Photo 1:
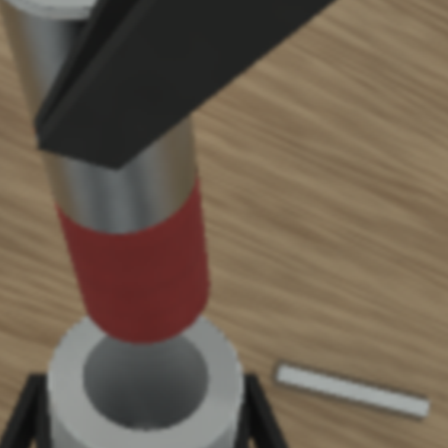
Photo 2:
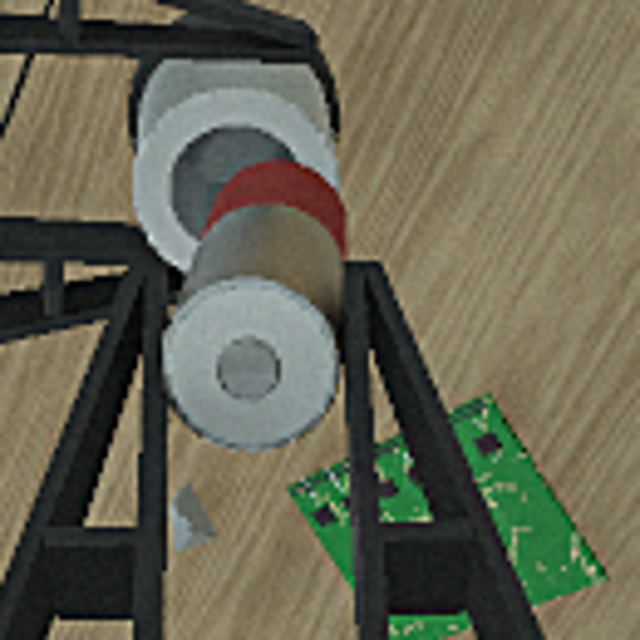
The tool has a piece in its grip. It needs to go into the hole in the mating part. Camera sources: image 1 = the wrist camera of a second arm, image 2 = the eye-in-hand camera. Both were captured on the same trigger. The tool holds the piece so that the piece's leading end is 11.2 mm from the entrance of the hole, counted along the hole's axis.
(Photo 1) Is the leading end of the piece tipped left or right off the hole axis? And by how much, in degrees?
right, 7°

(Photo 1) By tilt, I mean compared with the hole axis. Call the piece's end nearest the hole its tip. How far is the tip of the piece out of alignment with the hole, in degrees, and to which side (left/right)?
7 degrees, right

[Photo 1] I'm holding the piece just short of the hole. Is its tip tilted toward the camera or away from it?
Away from the camera.

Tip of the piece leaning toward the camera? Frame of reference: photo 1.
No

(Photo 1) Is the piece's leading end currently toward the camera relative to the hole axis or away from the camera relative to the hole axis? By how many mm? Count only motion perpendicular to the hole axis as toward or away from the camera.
away, 4.2 mm

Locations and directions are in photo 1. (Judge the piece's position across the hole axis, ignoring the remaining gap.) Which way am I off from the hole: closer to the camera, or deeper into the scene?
Deeper into the scene.

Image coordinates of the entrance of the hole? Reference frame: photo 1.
(145, 376)

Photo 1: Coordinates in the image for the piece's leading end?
(146, 289)

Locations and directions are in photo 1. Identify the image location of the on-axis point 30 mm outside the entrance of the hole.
(154, 207)

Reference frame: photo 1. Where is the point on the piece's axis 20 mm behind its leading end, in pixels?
(125, 181)

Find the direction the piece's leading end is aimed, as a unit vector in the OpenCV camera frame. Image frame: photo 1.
[0.10, 0.46, 0.88]

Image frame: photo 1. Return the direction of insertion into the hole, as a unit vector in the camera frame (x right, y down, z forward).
[-0.03, 0.54, 0.84]

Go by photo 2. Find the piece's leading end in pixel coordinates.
(278, 226)

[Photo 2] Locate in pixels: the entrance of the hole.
(236, 189)

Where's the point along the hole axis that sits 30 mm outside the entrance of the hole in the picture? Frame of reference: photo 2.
(240, 296)

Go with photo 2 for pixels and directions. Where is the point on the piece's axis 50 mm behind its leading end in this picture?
(249, 367)

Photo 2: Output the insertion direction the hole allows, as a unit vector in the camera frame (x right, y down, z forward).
[-0.03, -0.38, 0.92]

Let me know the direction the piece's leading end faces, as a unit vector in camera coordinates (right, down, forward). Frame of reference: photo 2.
[0.05, -0.25, 0.97]

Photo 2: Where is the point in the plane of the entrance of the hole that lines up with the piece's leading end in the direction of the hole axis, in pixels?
(275, 190)

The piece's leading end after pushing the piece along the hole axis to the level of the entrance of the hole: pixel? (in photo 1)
(143, 346)
